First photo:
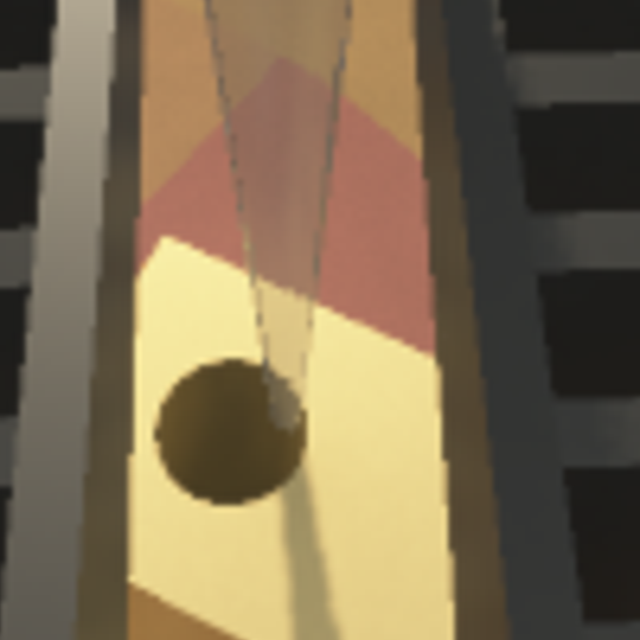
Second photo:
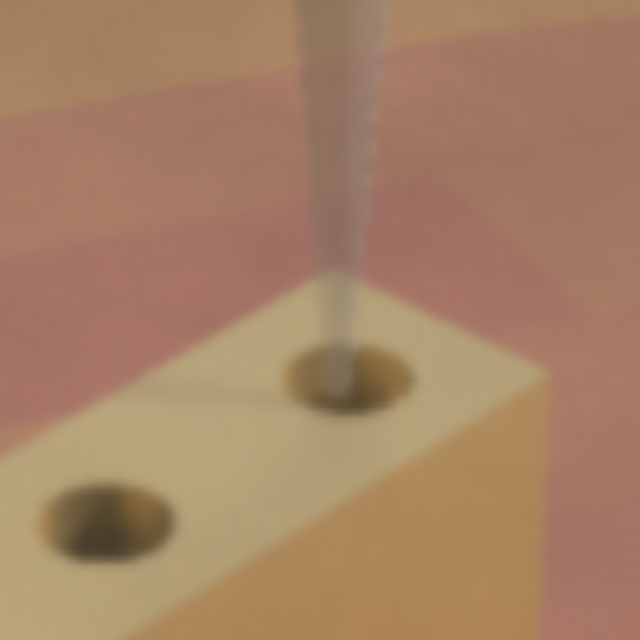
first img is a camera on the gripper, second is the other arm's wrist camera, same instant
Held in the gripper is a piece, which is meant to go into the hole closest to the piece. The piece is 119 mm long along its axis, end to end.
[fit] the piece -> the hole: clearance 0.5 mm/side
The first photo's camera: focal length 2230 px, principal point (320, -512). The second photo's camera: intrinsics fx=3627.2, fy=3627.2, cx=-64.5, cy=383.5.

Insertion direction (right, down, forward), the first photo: [0.00, 0.78, 0.63]
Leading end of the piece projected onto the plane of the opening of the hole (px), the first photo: (287, 427)
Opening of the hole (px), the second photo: (347, 378)
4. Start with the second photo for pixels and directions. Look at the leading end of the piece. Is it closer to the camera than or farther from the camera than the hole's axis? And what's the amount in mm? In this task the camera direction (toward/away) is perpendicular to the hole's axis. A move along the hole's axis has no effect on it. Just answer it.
Closer, 3.5 mm
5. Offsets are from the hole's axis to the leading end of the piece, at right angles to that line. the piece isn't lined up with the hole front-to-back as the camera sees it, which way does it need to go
back, away from the camera
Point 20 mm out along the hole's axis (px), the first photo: (222, 254)
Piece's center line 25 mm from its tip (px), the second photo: (340, 90)
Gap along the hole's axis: 1.2 mm
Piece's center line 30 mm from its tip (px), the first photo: (281, 137)
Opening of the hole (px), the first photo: (231, 430)
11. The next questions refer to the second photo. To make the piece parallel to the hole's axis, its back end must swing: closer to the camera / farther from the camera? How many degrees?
0°
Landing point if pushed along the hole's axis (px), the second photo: (337, 404)
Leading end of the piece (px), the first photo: (287, 417)
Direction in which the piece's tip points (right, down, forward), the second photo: [0.05, 0.84, 0.55]
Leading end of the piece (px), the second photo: (337, 391)
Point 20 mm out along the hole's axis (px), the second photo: (350, 143)
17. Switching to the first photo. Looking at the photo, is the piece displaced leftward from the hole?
No
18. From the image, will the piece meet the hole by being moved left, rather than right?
Yes
